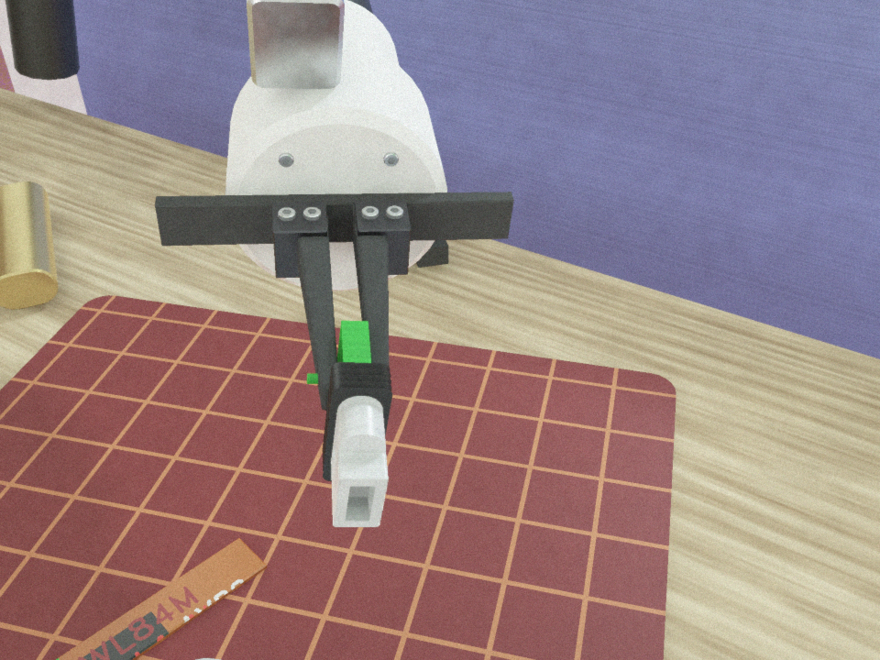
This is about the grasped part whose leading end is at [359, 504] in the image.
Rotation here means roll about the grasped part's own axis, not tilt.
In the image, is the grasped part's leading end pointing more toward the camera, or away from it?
Toward
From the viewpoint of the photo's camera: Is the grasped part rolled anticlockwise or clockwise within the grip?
Clockwise
